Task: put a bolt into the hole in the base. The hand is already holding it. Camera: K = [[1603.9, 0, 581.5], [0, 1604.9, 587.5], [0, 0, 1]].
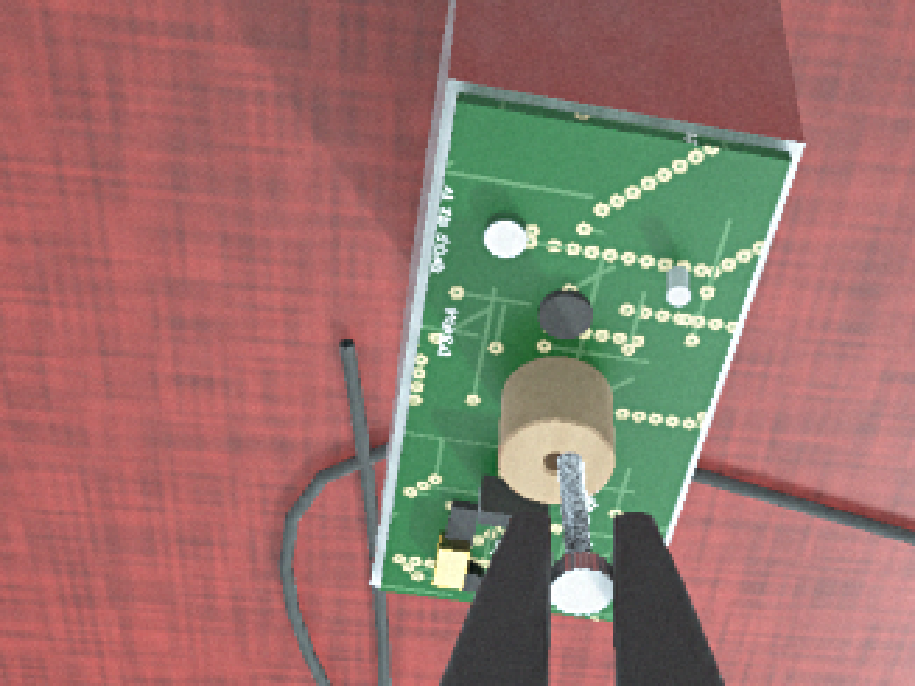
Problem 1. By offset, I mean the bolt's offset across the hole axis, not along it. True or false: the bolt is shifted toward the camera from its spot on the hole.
True
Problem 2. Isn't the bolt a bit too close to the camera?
Yes
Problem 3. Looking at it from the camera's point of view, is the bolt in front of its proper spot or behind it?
front
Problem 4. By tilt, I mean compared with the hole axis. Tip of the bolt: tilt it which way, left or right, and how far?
4° to the right
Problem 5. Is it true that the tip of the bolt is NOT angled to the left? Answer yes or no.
no
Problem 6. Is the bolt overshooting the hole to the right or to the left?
right
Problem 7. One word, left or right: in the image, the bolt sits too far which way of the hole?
right
